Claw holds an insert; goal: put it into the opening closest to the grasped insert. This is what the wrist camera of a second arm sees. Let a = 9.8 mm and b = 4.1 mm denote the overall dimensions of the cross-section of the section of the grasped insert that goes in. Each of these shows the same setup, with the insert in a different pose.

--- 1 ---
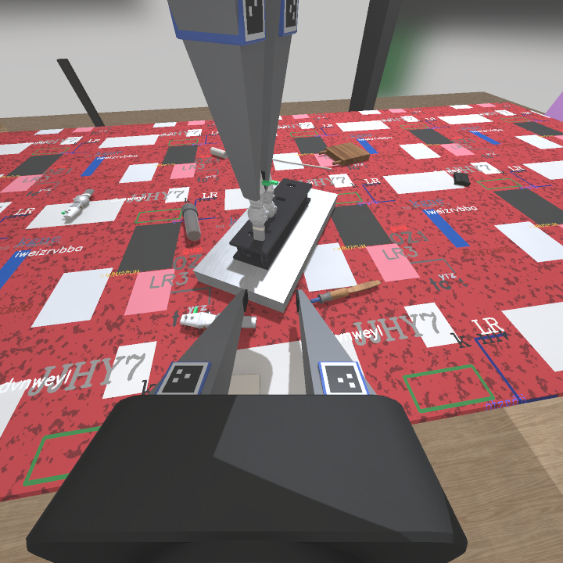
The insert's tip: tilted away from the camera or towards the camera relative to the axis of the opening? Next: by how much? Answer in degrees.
1° away
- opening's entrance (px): (253, 234)

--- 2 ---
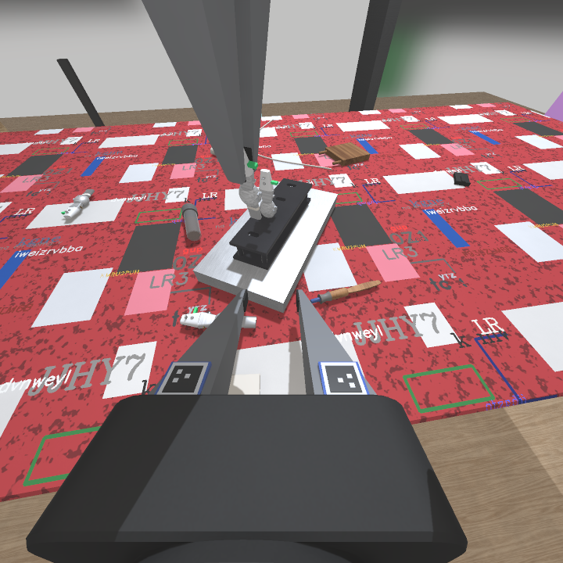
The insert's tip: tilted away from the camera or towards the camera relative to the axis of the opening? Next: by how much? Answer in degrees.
16° away
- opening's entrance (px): (253, 234)

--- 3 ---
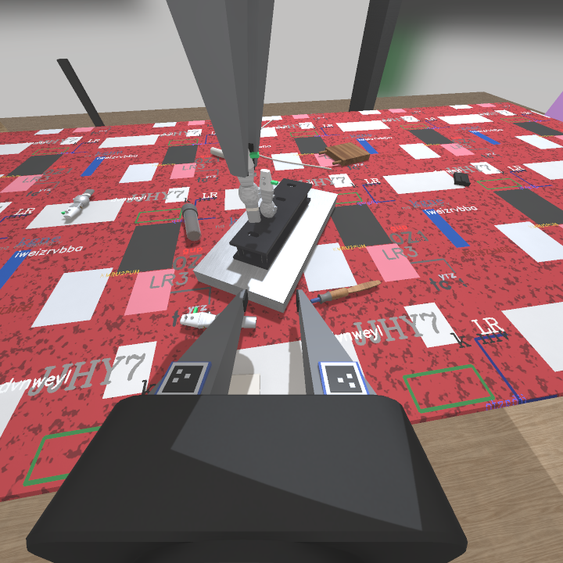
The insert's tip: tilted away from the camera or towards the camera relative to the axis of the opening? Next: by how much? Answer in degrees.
4° away
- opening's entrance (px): (253, 234)

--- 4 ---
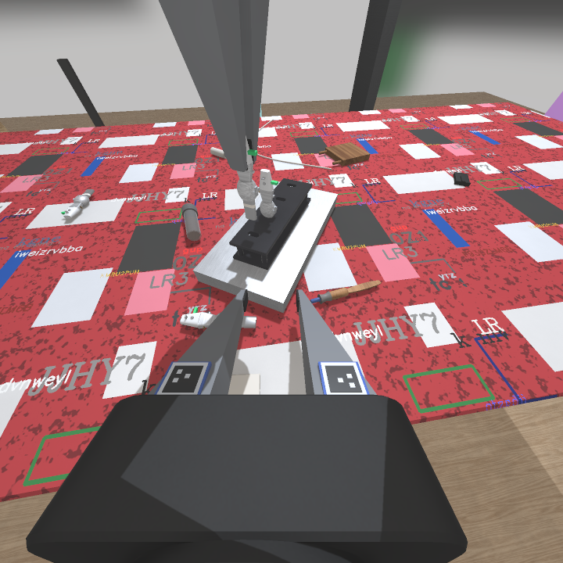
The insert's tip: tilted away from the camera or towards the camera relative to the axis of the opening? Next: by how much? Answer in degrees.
0°
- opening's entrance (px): (253, 234)

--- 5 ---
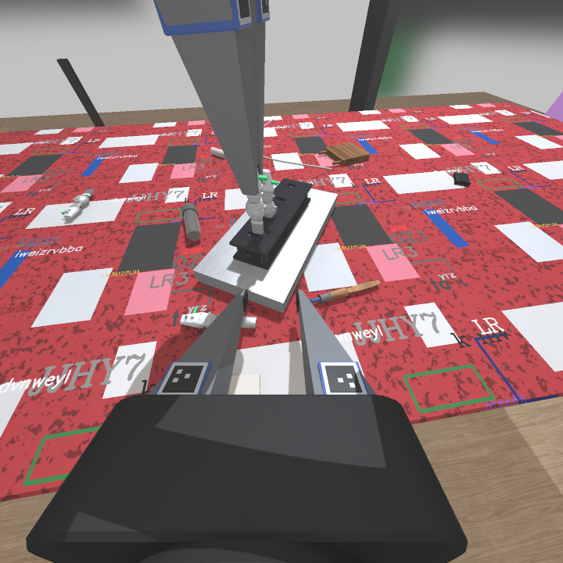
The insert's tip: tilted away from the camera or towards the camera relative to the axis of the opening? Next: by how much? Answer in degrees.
5° away
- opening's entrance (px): (253, 234)
